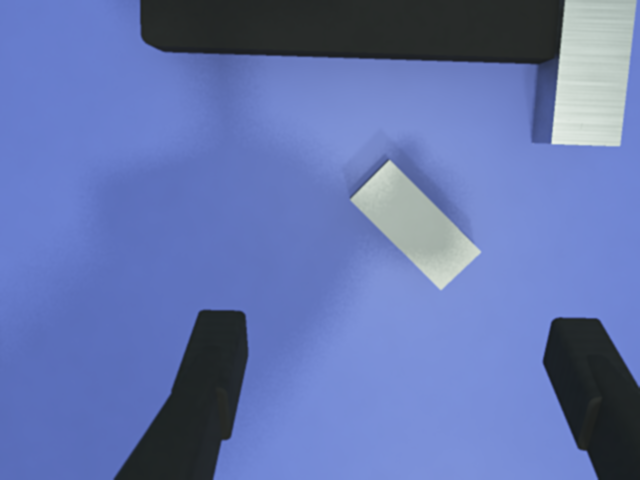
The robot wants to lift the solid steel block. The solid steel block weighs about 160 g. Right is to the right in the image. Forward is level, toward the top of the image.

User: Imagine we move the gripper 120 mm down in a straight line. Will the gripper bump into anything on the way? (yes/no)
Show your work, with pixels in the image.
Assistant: Path of the gripper's tip: [395, 337] to [370, 240]
Height above the table: 173 mm to 52 mm
Nothing is in the way.
Answer: no
